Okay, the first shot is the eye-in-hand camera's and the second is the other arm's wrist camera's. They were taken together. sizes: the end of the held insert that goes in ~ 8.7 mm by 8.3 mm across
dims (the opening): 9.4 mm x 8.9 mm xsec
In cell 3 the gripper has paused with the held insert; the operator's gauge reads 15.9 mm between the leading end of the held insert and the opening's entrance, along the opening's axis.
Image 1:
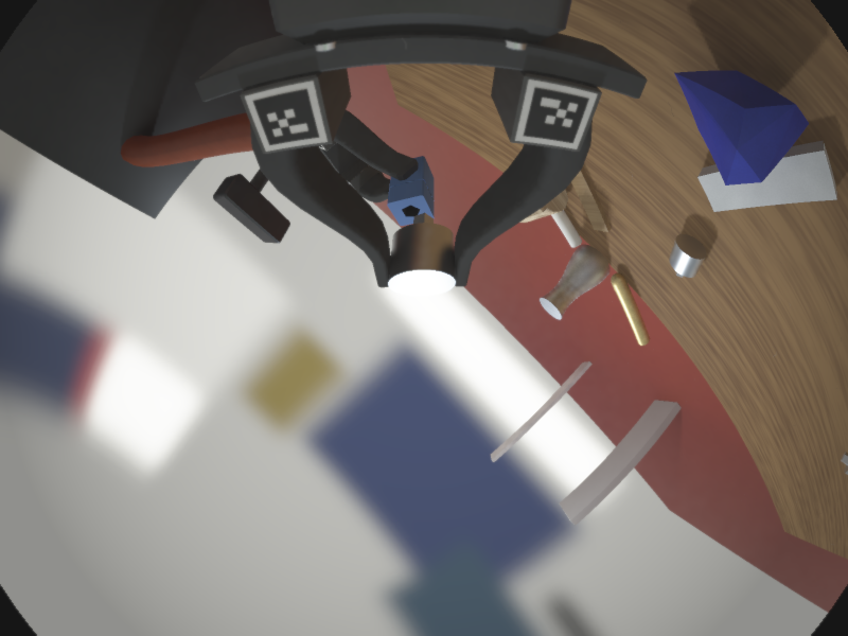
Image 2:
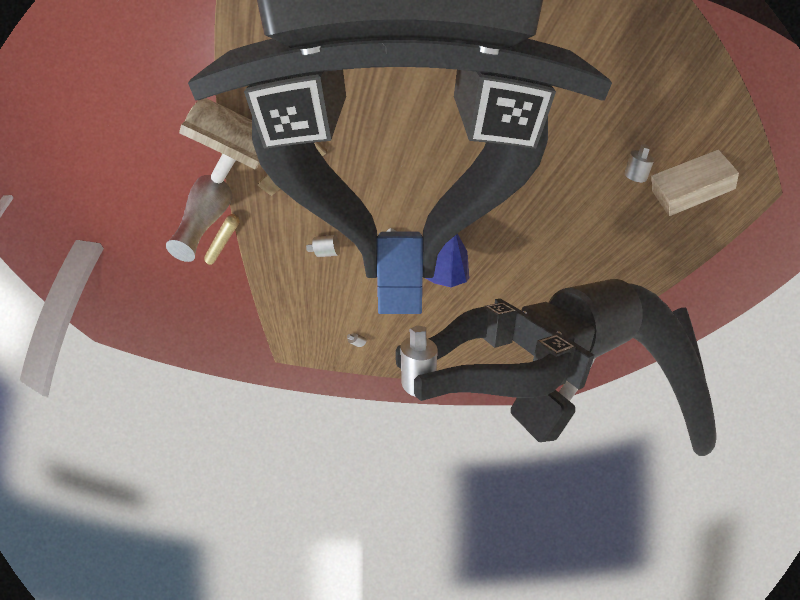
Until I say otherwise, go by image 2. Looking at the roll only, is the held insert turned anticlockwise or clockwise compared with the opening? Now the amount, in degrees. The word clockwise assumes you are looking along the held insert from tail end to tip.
9° clockwise
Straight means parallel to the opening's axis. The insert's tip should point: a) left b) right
b
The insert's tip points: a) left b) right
a
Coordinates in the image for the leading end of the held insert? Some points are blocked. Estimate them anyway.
[418, 328]
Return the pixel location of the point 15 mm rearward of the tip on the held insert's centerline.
[418, 354]
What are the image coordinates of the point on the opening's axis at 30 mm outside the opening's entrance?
[400, 363]
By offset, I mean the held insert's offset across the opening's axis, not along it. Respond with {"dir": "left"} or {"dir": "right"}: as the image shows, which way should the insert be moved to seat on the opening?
{"dir": "left"}
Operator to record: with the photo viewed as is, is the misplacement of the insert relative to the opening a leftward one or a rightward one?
Rightward
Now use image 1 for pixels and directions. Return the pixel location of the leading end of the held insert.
[423, 219]
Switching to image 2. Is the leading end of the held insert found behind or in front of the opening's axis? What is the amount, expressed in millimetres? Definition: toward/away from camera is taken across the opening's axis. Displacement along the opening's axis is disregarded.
10.4 mm behind
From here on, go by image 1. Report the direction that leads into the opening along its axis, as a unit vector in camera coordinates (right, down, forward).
[0.02, -0.92, 0.39]
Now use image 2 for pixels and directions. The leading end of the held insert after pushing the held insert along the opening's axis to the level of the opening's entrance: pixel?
[419, 298]
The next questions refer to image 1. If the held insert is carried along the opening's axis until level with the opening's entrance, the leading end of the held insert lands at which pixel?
[424, 194]
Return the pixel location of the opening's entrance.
[411, 211]
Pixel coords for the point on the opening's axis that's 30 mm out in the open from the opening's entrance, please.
[408, 260]
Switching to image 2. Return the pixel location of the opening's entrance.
[400, 306]
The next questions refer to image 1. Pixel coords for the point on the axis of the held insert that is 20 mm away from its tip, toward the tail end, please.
[422, 255]
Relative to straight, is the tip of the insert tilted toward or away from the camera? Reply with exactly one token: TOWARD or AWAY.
AWAY
